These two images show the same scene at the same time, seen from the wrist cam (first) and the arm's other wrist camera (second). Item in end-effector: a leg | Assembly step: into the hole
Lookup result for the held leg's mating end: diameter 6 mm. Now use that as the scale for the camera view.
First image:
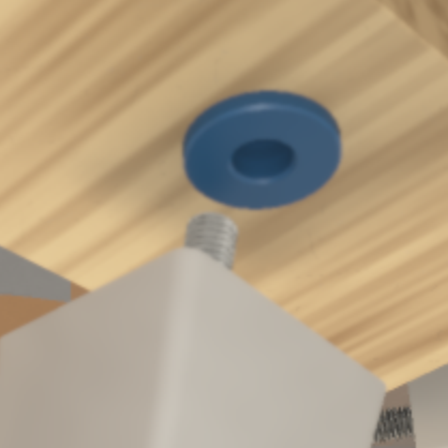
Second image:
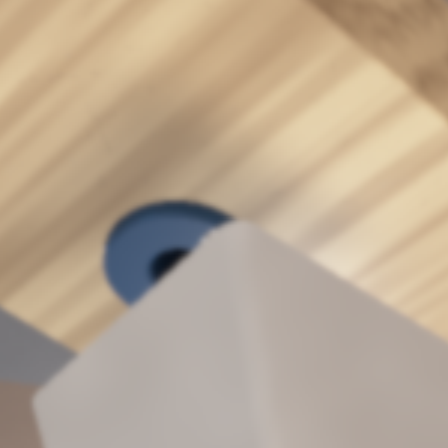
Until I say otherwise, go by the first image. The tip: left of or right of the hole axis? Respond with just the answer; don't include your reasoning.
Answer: left
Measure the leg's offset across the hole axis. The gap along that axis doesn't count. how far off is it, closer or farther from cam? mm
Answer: farther, 6.9 mm
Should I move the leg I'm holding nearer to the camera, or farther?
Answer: I should move it nearer.
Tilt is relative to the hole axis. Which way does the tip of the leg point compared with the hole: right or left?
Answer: Right
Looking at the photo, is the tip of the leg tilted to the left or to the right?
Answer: To the right.
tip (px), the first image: (212, 227)
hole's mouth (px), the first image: (262, 162)
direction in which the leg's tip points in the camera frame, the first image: [0.15, -0.87, 0.46]
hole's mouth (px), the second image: (181, 273)
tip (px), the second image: (225, 245)
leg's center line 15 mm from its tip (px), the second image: (242, 349)
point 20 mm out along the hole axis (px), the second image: (165, 409)
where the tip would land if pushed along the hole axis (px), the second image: (227, 225)
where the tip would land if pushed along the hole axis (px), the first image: (211, 205)
